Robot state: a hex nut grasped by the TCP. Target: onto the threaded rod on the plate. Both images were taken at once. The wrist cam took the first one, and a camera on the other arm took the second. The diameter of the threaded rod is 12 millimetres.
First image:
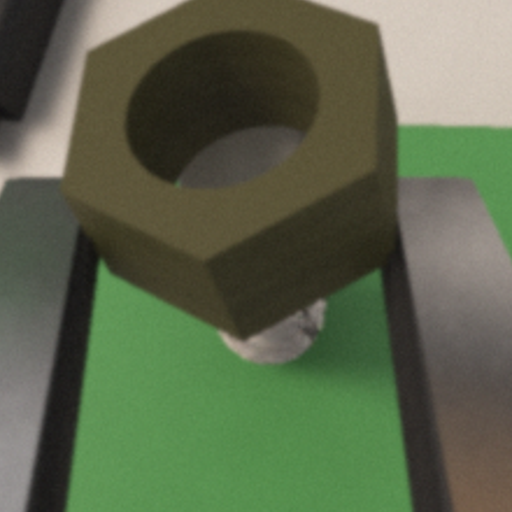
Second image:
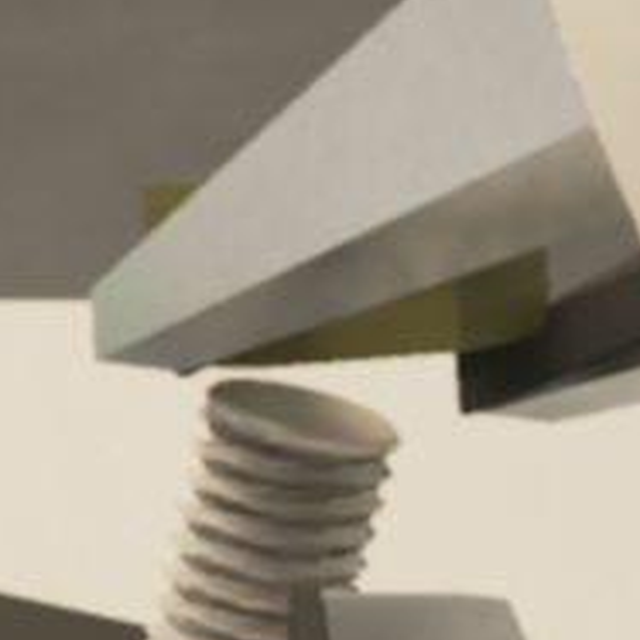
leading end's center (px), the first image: (256, 198)
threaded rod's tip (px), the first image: (257, 176)
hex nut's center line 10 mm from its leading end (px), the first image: (221, 108)
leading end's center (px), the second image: (352, 349)
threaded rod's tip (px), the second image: (304, 408)
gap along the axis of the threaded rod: 4.6 mm
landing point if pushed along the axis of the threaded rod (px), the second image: (332, 425)
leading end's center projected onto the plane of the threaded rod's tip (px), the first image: (258, 217)
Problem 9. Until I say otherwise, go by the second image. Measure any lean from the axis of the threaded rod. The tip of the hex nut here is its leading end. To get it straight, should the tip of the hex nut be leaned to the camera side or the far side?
Lean it 8.1° to the far side.
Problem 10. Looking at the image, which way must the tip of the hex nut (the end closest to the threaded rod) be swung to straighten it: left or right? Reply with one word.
left
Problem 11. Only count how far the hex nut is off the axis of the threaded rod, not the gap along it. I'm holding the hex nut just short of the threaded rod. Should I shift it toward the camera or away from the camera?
I should shift it away from the camera.
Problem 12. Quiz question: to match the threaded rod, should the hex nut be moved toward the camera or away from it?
Away from it
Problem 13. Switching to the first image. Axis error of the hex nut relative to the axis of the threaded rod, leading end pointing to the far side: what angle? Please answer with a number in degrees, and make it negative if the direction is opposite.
-18.4
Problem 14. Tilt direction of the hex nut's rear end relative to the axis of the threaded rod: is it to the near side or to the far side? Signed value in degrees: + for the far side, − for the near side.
18.4
